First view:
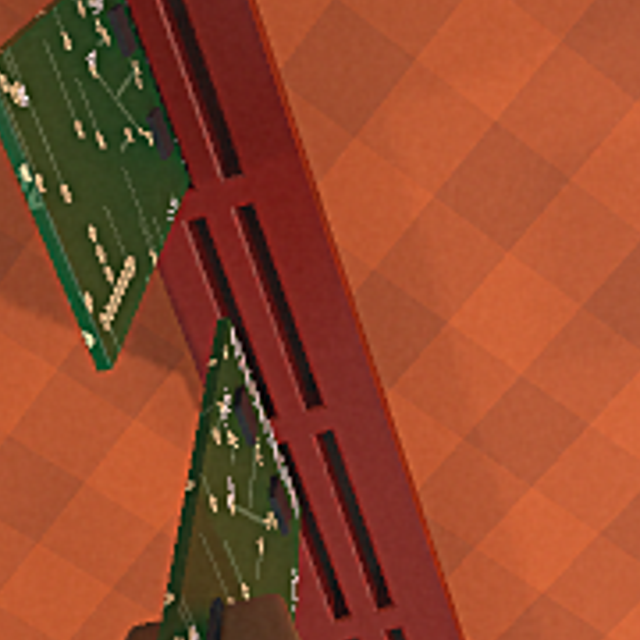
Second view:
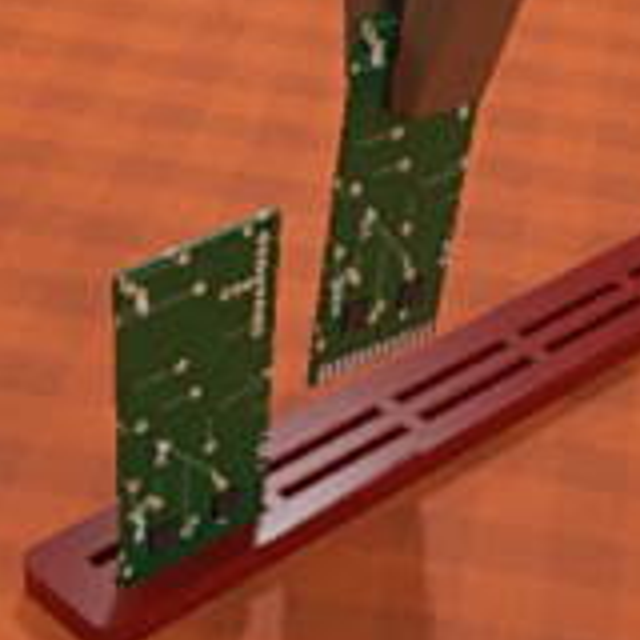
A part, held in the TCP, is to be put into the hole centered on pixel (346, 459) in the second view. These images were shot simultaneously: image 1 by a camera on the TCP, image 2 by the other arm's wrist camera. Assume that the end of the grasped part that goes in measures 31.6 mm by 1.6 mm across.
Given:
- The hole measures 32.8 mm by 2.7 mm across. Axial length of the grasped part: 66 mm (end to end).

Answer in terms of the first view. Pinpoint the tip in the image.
x=261, y=417

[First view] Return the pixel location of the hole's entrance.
x=232, y=323

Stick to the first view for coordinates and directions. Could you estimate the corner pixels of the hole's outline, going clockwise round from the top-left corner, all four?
x=185, y=223, x=203, y=217, x=277, y=418, x=259, y=422

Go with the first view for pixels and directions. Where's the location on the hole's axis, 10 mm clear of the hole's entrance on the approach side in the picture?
x=225, y=352

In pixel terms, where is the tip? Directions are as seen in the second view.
x=371, y=361

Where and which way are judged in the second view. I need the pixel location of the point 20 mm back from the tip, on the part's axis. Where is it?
x=387, y=263

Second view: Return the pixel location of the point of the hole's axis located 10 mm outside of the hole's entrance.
x=350, y=416

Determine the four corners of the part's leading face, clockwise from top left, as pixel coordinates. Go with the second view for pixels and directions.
x=305, y=385, x=427, y=334, x=433, y=338, x=311, y=389

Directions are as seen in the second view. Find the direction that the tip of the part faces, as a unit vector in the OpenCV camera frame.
[-0.14, 0.75, 0.65]

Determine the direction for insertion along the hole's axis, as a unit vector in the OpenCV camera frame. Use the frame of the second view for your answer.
[-0.09, 0.72, 0.69]

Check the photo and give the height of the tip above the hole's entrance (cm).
1.72

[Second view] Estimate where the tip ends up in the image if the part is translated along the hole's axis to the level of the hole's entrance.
x=363, y=435

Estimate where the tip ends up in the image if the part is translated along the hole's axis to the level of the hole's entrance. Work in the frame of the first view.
x=270, y=364

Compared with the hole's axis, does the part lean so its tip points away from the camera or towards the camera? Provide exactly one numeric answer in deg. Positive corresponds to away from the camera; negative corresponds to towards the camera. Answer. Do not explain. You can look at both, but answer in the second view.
-3

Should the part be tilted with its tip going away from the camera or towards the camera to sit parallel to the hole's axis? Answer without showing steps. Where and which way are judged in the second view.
away

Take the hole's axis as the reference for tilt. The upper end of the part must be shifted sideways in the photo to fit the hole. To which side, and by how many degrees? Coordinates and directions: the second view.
Left, 3°

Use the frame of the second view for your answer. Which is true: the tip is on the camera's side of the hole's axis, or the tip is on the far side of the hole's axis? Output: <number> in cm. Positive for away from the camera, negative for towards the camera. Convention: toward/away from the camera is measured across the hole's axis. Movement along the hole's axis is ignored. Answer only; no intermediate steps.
0.78

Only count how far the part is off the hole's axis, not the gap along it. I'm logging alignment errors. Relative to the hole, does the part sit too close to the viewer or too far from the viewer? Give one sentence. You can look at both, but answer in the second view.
It sits too far from the viewer.
